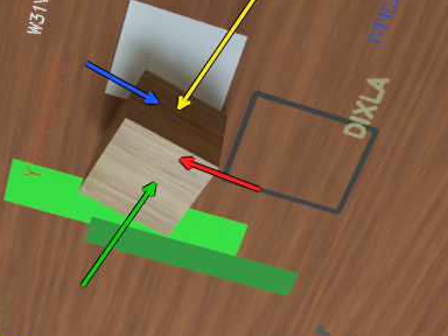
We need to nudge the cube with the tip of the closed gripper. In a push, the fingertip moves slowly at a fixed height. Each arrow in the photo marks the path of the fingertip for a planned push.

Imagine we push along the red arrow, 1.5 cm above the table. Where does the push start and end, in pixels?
From [258, 189] to [181, 160]

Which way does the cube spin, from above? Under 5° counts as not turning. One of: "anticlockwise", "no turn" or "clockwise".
no turn
